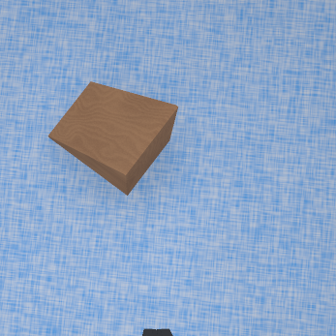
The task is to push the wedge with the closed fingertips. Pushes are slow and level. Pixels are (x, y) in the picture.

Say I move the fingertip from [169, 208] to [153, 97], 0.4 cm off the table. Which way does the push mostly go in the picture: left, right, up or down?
up

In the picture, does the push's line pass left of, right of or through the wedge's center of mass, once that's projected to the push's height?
Right of it

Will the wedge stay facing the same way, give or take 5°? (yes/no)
no
